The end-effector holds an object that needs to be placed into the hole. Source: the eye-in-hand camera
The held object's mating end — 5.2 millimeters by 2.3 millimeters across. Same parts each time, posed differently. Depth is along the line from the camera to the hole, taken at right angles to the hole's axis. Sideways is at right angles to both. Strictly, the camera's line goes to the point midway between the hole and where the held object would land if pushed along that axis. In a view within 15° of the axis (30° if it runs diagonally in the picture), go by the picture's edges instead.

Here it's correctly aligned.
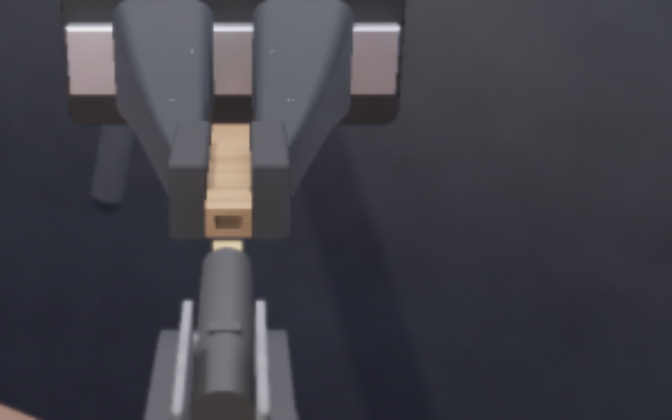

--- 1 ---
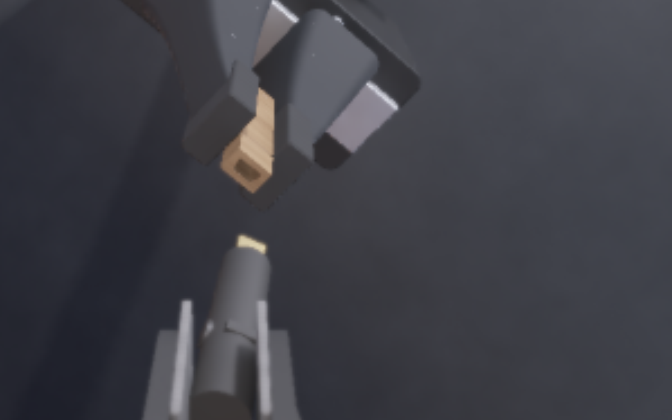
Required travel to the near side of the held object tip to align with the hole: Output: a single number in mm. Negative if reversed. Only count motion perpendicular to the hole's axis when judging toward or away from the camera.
3.8
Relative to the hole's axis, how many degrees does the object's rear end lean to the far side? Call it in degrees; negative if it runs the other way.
1
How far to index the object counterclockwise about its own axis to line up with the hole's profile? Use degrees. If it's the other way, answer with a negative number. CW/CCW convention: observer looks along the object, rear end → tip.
-17
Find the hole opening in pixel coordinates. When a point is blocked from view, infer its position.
[246, 171]

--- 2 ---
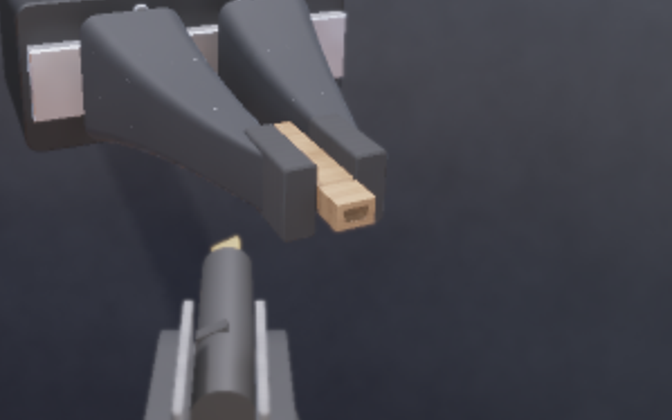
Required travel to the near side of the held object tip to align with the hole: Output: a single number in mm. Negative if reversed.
-20.0
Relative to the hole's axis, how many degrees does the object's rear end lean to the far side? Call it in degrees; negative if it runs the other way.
-14
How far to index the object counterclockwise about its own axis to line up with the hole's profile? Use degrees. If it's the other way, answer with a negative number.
-26
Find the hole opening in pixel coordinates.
[355, 214]

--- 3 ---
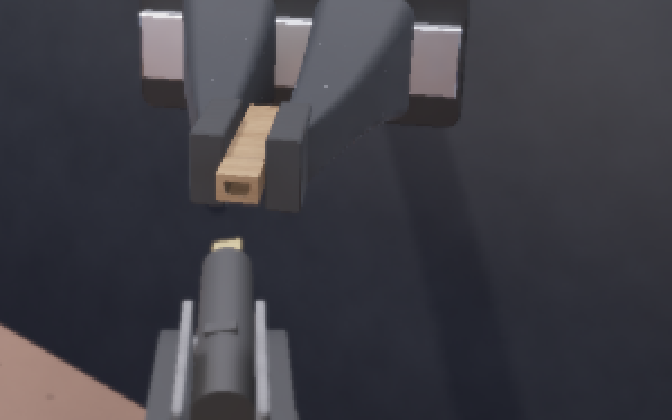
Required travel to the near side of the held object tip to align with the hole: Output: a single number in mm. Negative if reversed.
1.2
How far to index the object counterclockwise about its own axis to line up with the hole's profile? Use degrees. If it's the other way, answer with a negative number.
-8
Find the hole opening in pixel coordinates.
[236, 188]

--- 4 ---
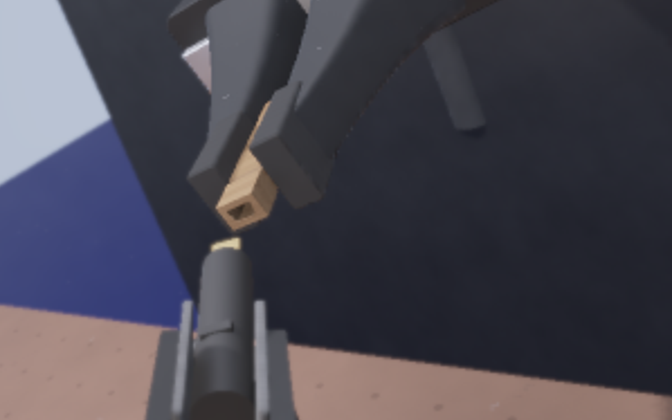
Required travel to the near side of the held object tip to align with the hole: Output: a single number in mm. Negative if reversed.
-1.2
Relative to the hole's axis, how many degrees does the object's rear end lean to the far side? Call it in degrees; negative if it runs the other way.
-14
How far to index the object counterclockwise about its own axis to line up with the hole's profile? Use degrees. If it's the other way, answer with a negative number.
18
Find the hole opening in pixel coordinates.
[241, 212]

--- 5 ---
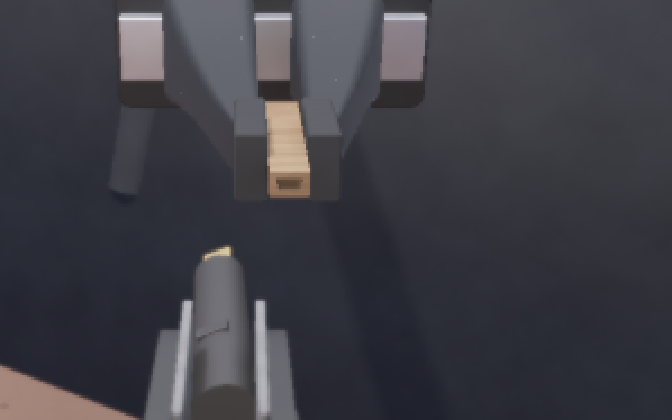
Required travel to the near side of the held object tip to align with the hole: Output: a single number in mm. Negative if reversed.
-1.2
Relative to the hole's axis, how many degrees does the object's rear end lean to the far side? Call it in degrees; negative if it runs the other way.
-4
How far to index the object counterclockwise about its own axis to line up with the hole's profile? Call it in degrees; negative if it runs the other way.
-21
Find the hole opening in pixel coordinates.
[289, 184]

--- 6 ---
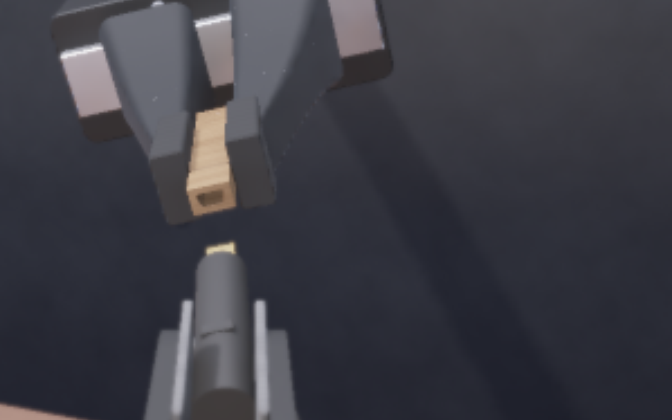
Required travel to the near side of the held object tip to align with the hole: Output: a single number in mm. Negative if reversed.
0.7
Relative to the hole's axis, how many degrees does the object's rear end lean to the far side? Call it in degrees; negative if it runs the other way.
-2
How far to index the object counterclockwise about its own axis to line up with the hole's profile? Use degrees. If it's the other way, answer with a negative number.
2
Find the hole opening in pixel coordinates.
[211, 198]
